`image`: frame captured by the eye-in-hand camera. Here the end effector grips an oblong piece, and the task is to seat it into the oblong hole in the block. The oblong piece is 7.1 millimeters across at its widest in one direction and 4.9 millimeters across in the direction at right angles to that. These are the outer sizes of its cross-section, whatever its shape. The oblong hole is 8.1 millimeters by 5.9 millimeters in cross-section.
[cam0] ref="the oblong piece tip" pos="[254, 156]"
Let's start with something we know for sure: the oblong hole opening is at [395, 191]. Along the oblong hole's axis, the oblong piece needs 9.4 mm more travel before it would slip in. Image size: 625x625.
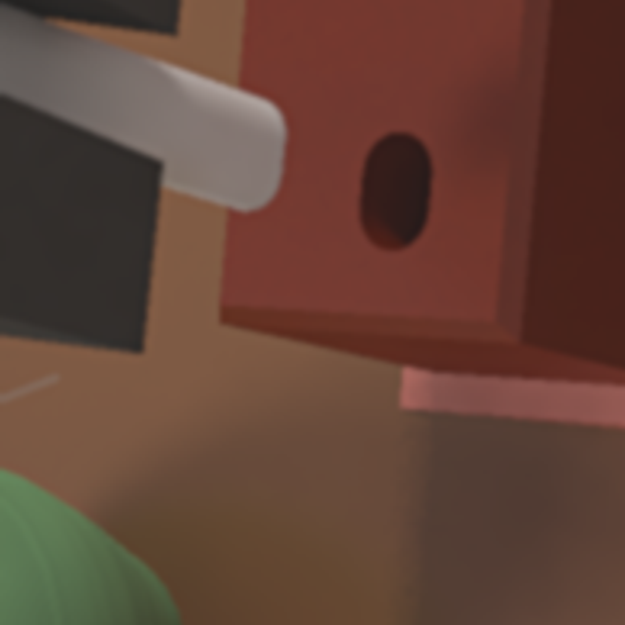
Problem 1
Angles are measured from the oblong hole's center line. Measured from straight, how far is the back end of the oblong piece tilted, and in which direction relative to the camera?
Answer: 3°, toward the camera
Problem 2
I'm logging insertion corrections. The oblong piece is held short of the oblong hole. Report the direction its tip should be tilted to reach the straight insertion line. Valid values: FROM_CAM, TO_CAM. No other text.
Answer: TO_CAM
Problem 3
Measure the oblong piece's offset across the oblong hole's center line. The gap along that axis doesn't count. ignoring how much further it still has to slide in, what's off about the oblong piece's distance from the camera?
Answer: it's too far
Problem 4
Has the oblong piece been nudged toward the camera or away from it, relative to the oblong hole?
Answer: Away from it
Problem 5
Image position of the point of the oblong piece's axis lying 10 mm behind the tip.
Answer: [125, 112]
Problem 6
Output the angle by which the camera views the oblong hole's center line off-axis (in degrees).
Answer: 45
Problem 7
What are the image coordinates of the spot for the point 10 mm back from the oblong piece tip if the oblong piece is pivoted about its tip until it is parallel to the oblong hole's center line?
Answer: [117, 112]
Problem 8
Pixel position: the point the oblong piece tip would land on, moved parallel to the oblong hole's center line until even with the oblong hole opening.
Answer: [369, 192]
